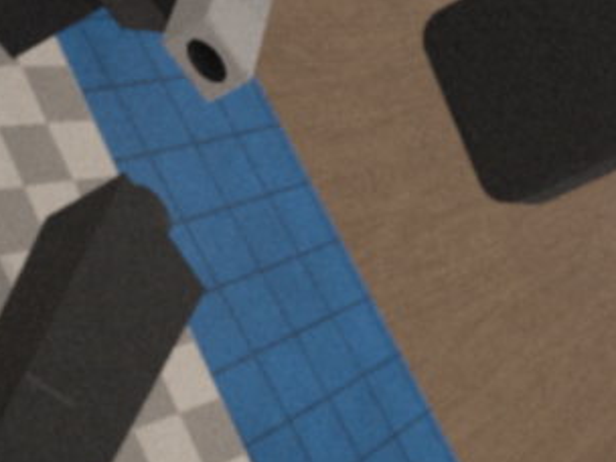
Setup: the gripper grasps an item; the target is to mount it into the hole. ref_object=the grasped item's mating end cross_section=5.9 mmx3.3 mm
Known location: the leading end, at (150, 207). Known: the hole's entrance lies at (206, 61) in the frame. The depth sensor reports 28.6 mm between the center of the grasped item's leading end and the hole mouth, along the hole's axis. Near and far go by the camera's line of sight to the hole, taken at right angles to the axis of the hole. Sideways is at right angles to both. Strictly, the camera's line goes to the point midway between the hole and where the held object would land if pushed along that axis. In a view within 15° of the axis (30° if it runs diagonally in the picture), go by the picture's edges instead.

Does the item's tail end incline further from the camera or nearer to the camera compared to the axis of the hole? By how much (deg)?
17° nearer
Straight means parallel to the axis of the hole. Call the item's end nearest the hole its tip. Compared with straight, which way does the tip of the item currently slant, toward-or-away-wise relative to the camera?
Away from the camera
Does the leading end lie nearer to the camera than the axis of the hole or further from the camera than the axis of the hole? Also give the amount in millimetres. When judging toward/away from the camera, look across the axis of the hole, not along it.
1.0 mm further
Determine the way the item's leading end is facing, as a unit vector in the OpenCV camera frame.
[-0.06, -0.38, 0.92]
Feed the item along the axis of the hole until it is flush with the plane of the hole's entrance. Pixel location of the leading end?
(197, 66)
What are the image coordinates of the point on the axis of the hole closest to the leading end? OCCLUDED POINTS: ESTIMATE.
(161, 202)
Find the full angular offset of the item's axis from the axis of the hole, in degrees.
17
